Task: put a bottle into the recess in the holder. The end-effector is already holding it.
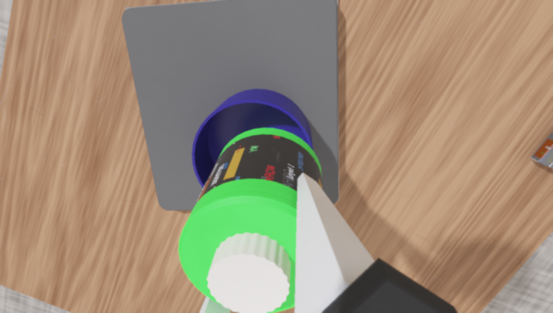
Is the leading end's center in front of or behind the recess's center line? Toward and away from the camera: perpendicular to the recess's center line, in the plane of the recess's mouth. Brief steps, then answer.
Leading end at (268, 175), recess at (252, 160)
Gap along the axis ≈ 5.7 mm
Pushed straight in, it lands at (269, 171)
Its miss has a component of 6.0 px away from the viewer
Scale that way ≈ 1.5 px/mm
Offset = 6.0 / 1.5 = 4.0 mm
Final answer: behind

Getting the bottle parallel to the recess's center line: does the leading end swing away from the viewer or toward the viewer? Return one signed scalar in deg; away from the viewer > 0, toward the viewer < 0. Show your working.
Leading end at (268, 175)
50 mm back along its center line: (259, 227)
If it were straight, that would be at (260, 217)
The difference has a component of 10.1 px away from the viewer
At about 1.85 px/mm, that's 10.1 / 1.85 = 5.5 mm
Its back end leans asin(5.5 / 50) = 6° that way, so its leading end points toward the viewer
Final answer: 6

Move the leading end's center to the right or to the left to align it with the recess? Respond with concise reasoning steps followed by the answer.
Leading end at (268, 175), recess at (252, 160)
Gap along the axis ≈ 5.7 mm
Pushed straight in, it lands at (269, 171)
Its miss has a component of 19.5 px to the right
Scale that way ≈ 1.62 px/mm
Offset = 19.5 / 1.62 = 12.0 mm
Final answer: left
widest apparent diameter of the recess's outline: 117 px
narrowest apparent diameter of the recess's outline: 109 px
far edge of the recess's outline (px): (239, 210)
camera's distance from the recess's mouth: 21.2 cm
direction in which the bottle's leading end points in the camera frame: [0.08, -0.44, 0.89]
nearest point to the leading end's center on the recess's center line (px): (251, 164)
